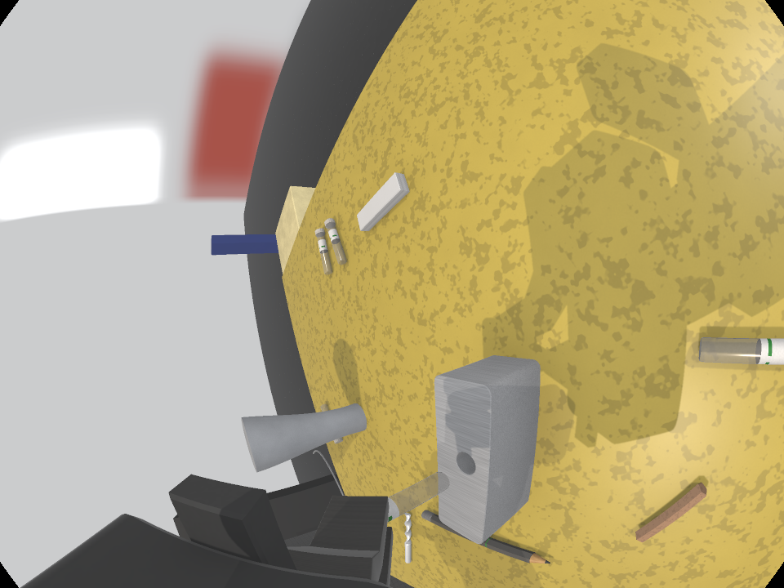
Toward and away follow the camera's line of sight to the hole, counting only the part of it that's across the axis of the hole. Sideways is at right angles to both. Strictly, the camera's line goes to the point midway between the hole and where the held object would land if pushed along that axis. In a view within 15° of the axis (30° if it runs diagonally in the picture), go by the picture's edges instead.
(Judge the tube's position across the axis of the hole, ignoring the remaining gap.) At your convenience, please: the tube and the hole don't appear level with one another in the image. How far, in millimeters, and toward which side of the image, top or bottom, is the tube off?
Toward the bottom, 1 mm

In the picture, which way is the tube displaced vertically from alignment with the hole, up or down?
Down

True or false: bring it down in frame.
False
